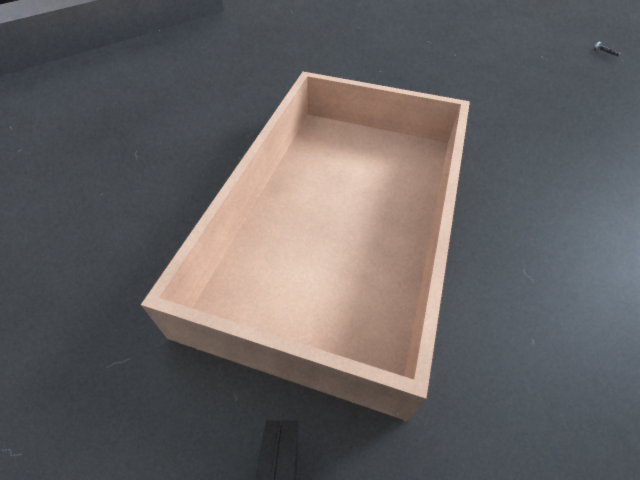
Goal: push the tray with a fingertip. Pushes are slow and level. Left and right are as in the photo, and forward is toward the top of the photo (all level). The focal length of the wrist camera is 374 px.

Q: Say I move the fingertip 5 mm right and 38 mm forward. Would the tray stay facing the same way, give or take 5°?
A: Yes

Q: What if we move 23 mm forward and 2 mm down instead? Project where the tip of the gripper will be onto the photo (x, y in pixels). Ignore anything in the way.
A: (286, 360)

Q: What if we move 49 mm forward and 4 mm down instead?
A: (290, 295)

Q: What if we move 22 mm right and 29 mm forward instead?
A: (353, 339)

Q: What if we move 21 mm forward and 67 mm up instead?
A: (263, 237)

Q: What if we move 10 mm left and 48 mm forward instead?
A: (262, 290)
